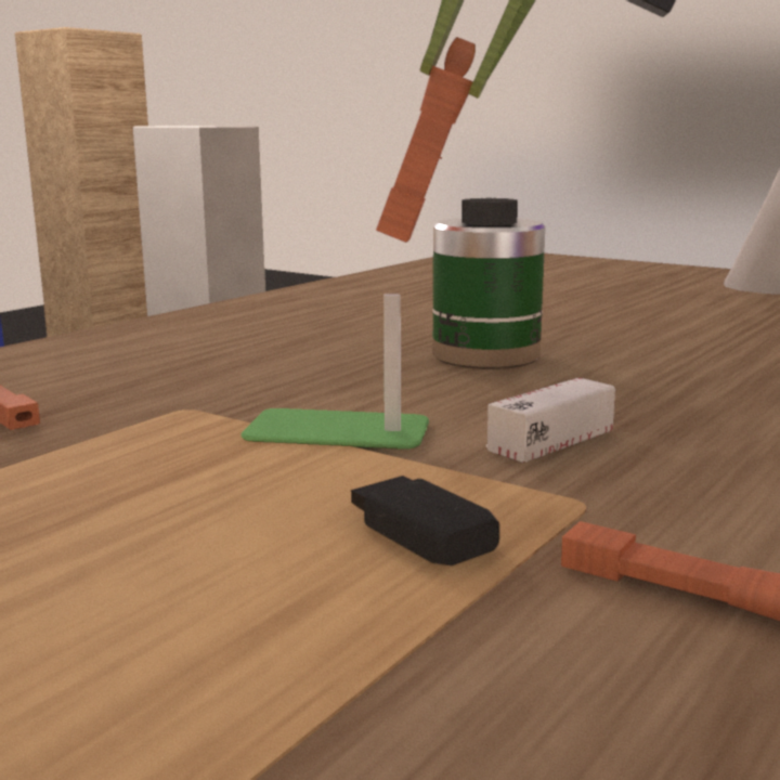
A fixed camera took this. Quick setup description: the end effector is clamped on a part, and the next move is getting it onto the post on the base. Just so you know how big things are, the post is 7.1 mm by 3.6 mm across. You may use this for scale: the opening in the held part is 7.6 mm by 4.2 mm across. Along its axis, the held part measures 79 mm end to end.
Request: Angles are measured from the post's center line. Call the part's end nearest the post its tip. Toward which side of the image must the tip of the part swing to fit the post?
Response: Right
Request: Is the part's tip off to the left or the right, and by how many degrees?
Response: The left, 21°
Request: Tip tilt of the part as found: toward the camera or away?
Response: As found, the tip is tilted 3° away from the camera.
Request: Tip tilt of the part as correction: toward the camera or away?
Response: As correction, the tip should be tilted 3° toward the camera.
